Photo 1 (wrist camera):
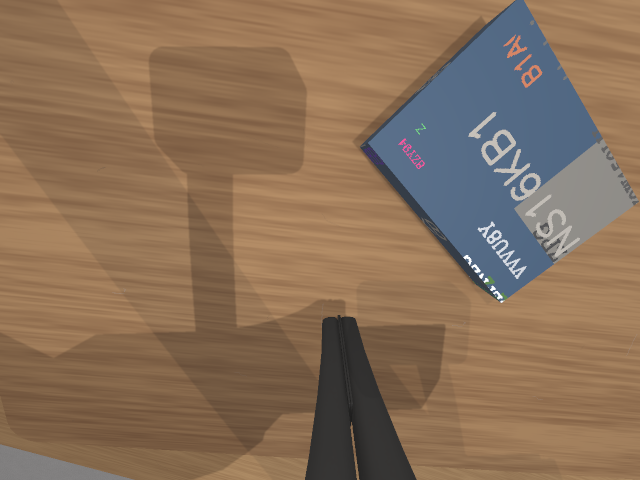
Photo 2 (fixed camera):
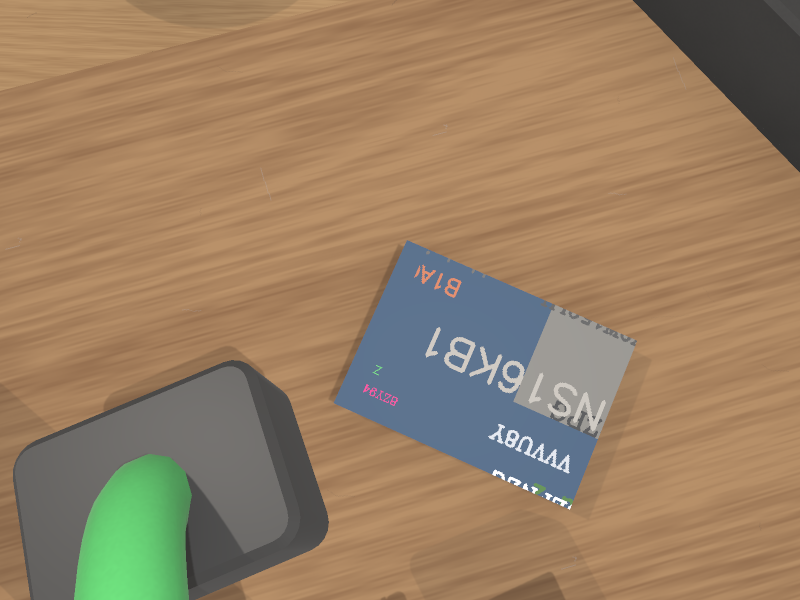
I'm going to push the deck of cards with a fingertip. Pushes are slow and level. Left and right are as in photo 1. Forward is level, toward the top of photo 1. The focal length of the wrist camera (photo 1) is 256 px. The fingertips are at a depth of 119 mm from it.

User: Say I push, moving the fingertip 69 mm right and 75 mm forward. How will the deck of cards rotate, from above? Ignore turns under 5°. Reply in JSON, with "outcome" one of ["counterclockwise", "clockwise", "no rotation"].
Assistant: {"outcome": "no rotation"}
